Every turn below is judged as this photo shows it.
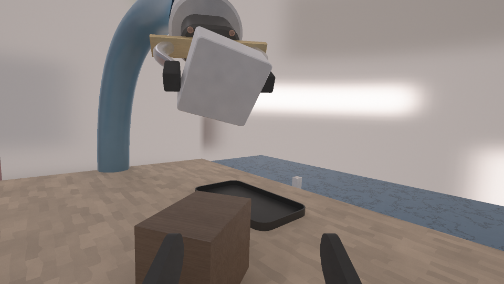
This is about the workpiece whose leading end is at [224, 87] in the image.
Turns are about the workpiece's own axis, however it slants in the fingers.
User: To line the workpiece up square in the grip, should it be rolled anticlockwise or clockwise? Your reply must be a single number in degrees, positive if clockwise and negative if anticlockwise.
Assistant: -17.7
